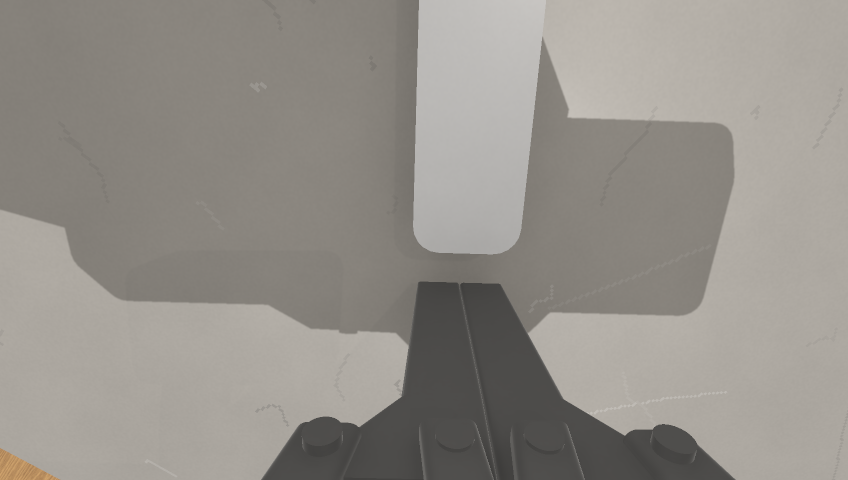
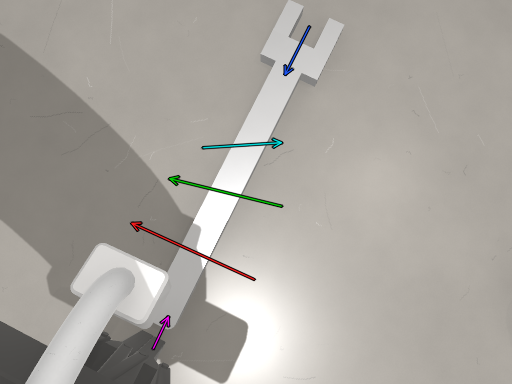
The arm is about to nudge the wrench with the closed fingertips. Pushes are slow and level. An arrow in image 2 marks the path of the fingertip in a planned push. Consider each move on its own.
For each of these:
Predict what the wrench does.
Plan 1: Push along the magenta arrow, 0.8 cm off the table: It slides along with almost no turn.
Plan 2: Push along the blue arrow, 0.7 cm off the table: It slides along with almost no turn.
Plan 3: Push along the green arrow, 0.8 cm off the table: It slides, and turns clockwise by about 25° (seen from above).
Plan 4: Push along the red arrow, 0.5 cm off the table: It slides, and turns clockwise by about 25° (seen from above).
